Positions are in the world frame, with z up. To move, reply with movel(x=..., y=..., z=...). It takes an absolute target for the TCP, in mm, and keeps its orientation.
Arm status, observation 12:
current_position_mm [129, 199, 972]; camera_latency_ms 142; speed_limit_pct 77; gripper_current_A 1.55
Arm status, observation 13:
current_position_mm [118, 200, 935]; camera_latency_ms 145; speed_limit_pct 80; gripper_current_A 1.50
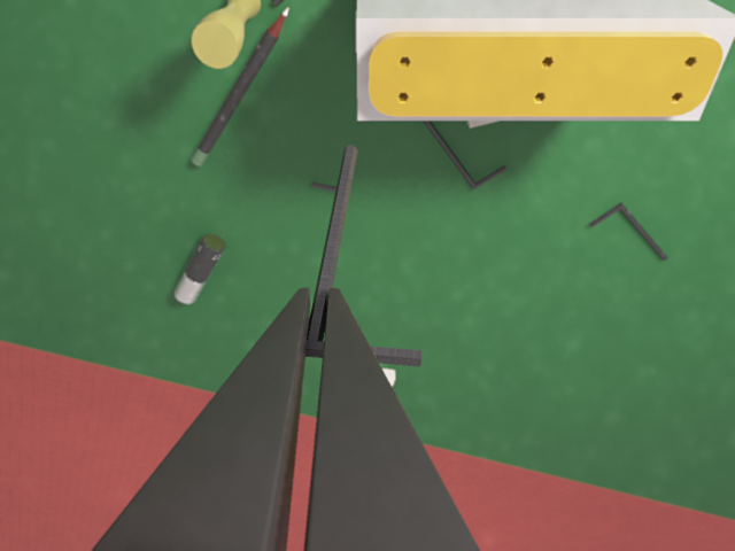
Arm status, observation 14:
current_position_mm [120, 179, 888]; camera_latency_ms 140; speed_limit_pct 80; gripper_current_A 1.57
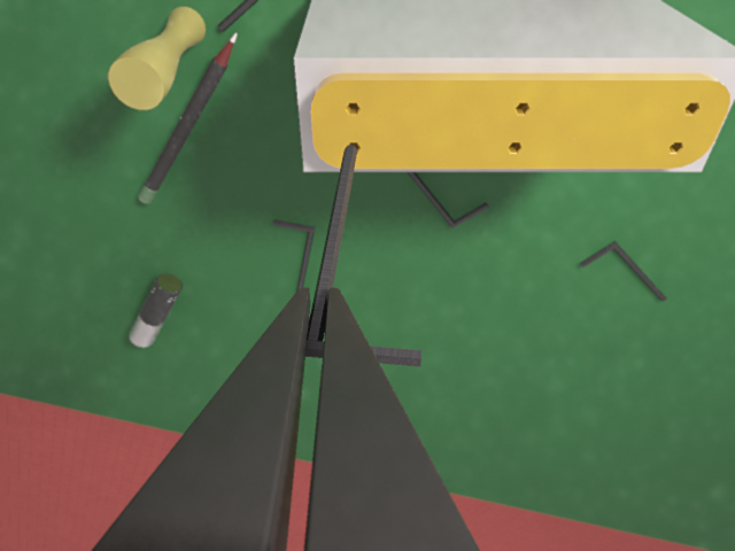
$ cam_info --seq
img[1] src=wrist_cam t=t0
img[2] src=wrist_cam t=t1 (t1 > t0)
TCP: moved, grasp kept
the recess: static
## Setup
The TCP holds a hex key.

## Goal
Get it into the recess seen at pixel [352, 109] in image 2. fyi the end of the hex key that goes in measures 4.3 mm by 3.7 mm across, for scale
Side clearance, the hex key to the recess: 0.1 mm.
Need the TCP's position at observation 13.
[118, 200, 935]
